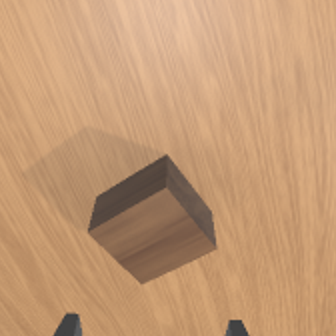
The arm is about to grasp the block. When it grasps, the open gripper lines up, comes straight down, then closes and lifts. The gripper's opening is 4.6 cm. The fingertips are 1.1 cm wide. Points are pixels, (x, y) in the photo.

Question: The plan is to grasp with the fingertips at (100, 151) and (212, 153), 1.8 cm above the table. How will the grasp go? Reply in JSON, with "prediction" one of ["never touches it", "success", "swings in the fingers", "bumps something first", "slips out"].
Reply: {"prediction": "never touches it"}
